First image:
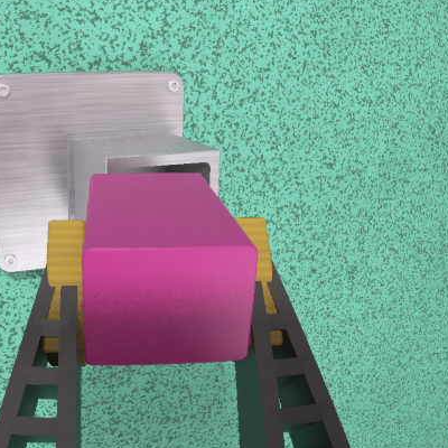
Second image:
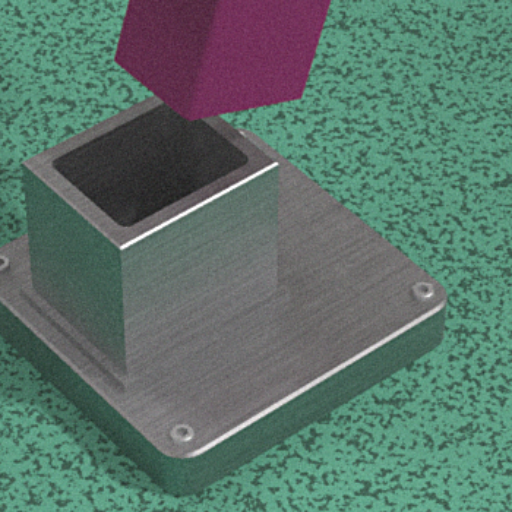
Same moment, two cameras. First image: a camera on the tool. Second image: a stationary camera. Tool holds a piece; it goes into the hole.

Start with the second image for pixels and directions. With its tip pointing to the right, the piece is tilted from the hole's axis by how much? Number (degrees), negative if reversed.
-15
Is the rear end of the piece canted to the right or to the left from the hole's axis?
Right
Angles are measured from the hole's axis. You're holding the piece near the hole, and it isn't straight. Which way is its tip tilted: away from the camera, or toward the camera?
toward
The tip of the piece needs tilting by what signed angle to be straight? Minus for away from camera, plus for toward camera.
-12°
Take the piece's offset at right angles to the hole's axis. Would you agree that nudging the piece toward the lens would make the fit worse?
No
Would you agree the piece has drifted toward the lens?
No
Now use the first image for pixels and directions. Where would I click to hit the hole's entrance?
[164, 203]
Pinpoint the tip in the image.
[146, 214]
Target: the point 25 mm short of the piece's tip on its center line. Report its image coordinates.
[154, 245]
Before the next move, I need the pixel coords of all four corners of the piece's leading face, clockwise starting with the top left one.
[90, 173], [202, 172], [199, 253], [91, 255]
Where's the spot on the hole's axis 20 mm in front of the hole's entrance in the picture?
[194, 221]
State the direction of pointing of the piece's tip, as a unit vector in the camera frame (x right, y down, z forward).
[-0.01, -0.21, 0.98]
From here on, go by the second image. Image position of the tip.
[208, 79]
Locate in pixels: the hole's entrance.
[150, 161]
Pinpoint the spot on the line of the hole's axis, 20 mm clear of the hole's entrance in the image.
[147, 84]
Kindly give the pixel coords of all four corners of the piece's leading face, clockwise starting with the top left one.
[110, 59], [227, 39], [304, 99], [187, 122]
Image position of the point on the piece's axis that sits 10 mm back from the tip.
[220, 35]
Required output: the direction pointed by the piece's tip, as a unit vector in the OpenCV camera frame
[-0.26, 0.79, 0.56]
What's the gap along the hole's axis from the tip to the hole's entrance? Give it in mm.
15.8 mm
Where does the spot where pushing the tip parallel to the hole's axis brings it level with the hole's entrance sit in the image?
[208, 140]
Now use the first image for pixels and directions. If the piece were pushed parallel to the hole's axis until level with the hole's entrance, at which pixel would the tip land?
[126, 200]
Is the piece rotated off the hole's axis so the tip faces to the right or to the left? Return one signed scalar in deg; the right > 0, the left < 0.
19
